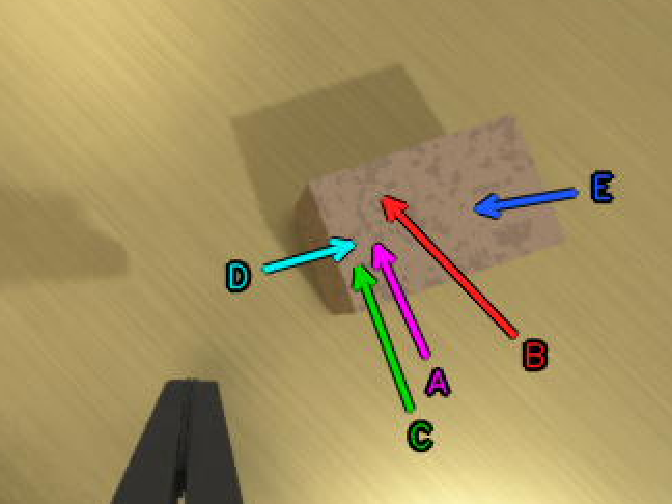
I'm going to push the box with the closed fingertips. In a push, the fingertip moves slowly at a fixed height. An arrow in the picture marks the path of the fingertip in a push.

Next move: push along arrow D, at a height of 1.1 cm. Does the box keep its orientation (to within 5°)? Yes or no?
Yes
